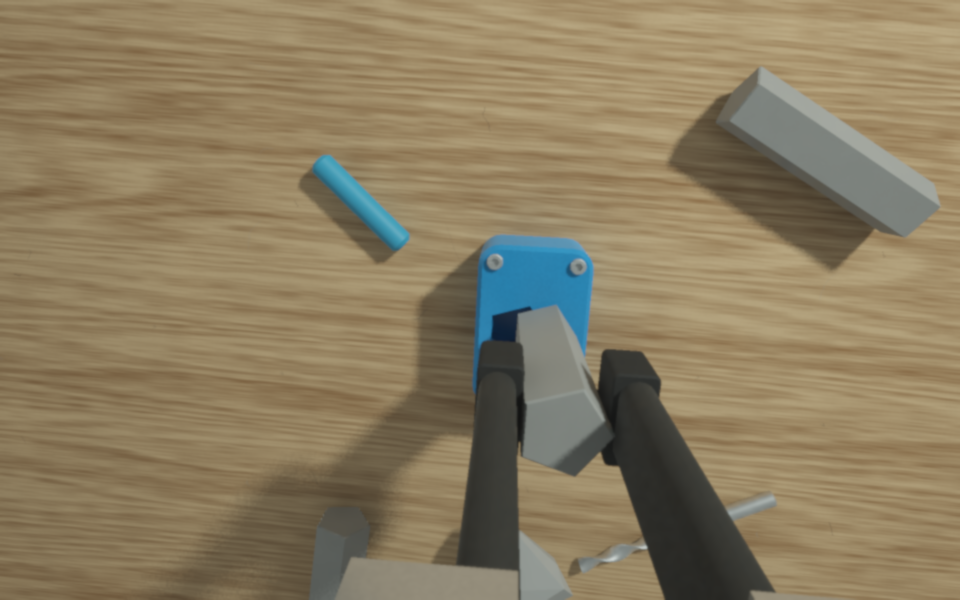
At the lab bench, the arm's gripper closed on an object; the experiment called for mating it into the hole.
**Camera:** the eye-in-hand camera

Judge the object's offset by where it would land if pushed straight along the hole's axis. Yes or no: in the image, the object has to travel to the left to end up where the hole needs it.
Yes

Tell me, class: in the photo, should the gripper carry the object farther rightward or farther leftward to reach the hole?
It should carry it farther leftward.
